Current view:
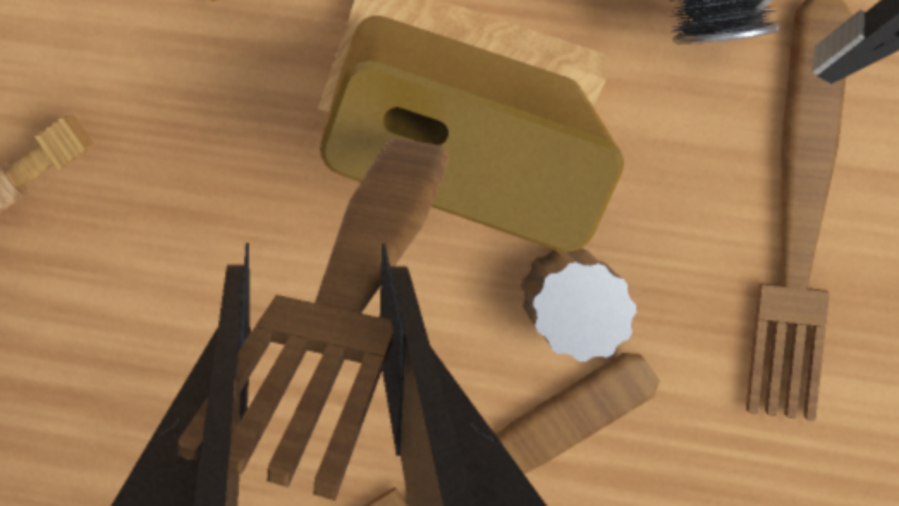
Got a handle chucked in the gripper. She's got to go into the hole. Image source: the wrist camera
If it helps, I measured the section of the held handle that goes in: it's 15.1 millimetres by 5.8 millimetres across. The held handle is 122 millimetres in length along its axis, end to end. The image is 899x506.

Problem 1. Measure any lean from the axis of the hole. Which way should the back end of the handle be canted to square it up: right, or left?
It should be canted right.
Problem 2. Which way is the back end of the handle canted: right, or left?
It's canted left.
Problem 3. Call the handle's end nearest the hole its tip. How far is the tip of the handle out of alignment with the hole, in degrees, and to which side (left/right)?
8.9 degrees, right
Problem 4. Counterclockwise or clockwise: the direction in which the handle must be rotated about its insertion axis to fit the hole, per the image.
clockwise
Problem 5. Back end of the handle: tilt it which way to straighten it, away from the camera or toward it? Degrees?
Away from the camera, 3.6°
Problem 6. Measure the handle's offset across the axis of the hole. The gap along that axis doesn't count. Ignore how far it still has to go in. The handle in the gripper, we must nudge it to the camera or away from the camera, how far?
To the camera, 2.9 mm.
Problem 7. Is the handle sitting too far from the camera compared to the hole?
Yes
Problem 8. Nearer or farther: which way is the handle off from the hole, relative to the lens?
Farther
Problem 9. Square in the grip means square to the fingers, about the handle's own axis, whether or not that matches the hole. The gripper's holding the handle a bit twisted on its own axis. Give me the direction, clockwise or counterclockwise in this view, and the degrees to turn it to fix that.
Counterclockwise, 4.2°
